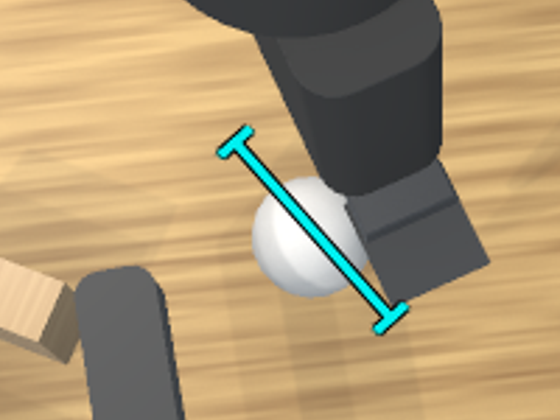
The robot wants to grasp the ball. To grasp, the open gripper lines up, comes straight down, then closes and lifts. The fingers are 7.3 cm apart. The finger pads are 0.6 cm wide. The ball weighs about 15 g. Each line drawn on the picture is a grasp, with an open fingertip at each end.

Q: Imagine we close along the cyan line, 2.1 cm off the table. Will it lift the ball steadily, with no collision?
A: Yes
